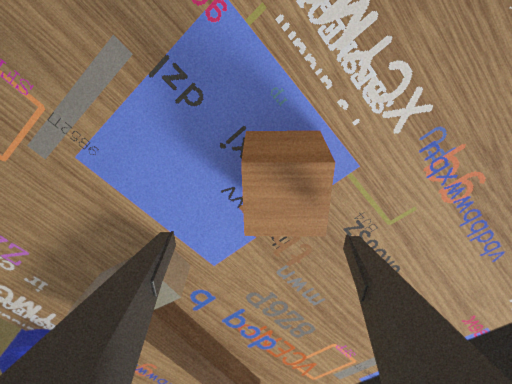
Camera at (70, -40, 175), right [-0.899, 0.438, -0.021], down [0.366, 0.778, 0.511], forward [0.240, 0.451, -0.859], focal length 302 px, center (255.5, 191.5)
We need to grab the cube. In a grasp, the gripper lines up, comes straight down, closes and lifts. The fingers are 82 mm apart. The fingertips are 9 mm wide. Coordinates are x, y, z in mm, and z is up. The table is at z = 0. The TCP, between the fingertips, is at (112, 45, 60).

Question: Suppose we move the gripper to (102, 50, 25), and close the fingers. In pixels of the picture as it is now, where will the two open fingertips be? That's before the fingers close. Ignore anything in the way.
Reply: (208, 199) and (348, 202)

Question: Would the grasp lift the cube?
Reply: Yes

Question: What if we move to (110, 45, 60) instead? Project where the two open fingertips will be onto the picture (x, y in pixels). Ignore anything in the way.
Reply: (178, 236) and (348, 240)

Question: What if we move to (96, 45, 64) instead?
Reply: (201, 231) and (378, 235)

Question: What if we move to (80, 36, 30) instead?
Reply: (229, 170) and (383, 173)

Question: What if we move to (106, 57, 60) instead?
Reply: (197, 251) and (362, 255)
